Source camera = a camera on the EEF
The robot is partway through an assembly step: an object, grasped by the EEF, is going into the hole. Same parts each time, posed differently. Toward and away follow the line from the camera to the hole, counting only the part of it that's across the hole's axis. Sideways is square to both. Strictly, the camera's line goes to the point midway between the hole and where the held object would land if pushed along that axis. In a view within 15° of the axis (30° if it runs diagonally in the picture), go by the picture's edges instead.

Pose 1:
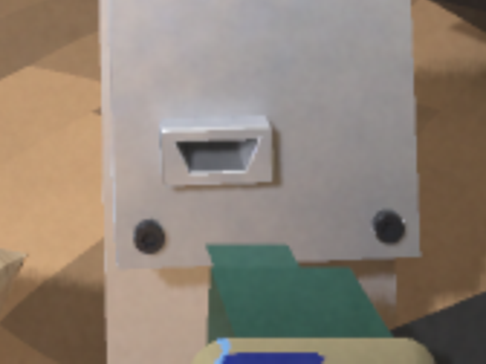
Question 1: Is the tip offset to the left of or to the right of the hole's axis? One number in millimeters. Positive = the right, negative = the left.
-0.6
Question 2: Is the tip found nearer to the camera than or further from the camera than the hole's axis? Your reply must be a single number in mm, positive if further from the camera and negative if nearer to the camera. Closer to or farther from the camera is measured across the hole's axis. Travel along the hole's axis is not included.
1.7
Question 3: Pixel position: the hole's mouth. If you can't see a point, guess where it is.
(217, 156)
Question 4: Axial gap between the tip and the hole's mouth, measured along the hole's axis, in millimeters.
27.3 mm

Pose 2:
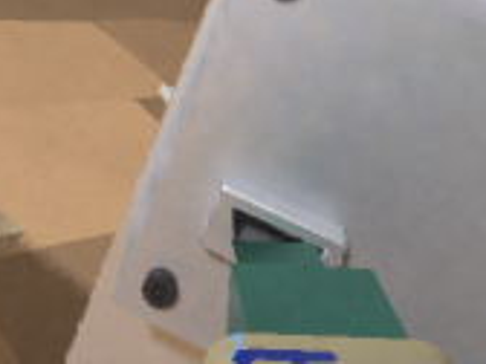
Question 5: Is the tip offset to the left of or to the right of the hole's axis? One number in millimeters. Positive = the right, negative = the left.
-0.2
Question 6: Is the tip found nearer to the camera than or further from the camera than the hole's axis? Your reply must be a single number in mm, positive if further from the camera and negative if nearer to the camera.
0.5
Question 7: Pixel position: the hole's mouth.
(272, 246)
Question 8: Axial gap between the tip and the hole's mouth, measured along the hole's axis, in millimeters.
1.1 mm

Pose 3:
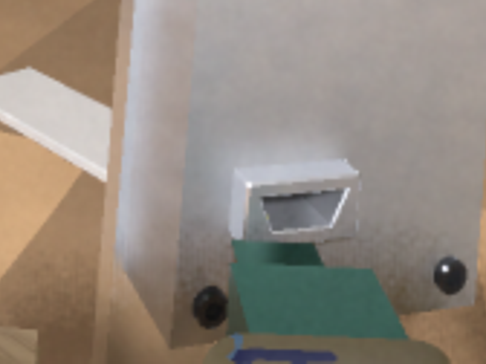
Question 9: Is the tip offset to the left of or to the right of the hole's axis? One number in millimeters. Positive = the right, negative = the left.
-7.1
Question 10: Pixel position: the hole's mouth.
(303, 211)
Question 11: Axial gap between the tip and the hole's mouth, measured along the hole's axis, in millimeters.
1.8 mm

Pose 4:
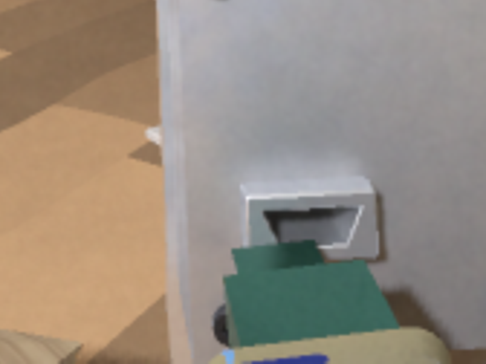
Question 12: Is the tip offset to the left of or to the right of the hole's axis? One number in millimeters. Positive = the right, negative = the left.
-6.5
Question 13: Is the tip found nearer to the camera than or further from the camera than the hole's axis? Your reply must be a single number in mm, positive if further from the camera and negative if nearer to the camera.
1.1
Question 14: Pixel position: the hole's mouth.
(312, 228)
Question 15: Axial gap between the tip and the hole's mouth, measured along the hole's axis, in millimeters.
0.2 mm

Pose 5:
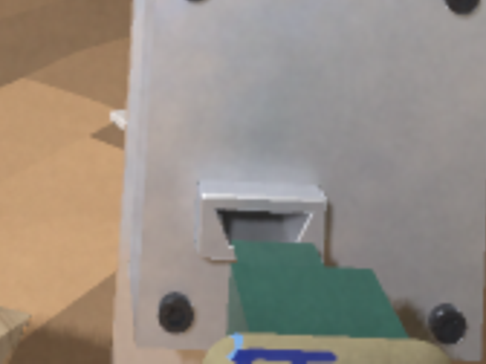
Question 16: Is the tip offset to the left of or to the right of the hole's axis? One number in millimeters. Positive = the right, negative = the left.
0.0
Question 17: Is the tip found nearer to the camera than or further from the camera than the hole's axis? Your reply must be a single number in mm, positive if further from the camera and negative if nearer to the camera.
0.0
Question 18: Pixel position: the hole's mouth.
(262, 229)
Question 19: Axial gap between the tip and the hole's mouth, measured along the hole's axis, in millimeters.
6.6 mm

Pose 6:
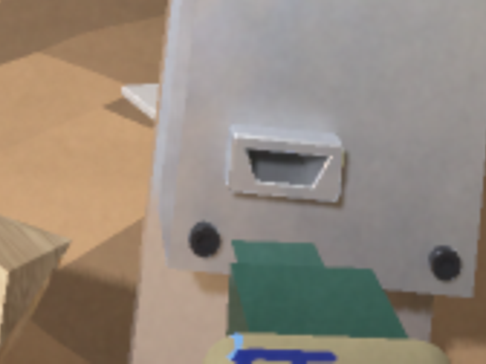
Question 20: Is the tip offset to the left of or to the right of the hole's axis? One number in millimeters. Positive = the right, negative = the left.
-6.9
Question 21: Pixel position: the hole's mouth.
(286, 168)
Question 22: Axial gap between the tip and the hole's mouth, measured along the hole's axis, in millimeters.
24.8 mm

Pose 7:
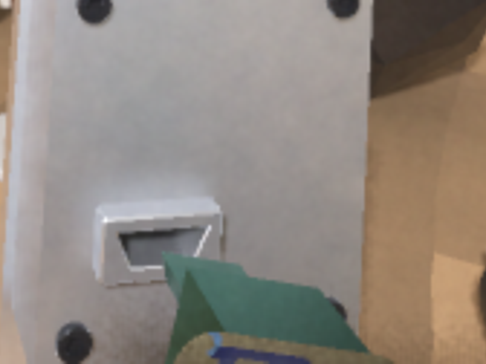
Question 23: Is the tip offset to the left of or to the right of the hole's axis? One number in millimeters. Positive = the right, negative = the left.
2.4
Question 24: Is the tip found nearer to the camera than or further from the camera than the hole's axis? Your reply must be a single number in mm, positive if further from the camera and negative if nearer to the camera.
0.0
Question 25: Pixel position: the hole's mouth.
(162, 248)
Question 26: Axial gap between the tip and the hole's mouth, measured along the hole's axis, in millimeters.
8.9 mm

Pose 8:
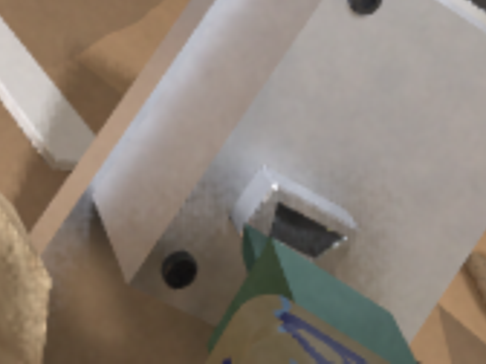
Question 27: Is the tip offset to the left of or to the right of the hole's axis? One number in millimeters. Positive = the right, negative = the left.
-5.0
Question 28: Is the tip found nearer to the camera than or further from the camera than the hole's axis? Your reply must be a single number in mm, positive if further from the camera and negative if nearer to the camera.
-7.1
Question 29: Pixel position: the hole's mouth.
(302, 235)
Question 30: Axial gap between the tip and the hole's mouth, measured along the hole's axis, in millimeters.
6.3 mm
